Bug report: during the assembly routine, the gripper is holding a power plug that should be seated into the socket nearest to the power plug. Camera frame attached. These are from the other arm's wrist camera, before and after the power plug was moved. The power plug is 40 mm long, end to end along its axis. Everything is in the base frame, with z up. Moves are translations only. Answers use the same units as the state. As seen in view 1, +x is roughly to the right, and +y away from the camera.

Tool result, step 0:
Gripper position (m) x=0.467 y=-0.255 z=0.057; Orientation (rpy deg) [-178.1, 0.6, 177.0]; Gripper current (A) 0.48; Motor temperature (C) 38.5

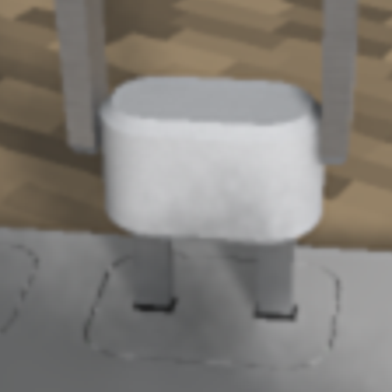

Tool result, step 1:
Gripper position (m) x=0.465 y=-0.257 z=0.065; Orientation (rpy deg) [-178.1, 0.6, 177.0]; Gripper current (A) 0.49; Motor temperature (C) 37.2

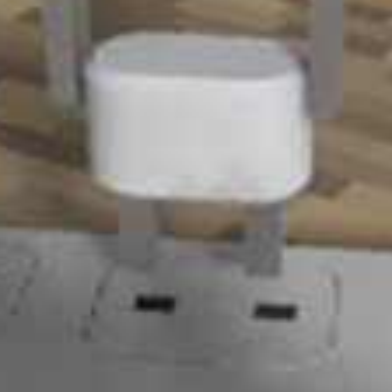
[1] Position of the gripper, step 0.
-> x=0.467 y=-0.255 z=0.057
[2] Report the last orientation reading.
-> [-178.1, 0.6, 177.0]
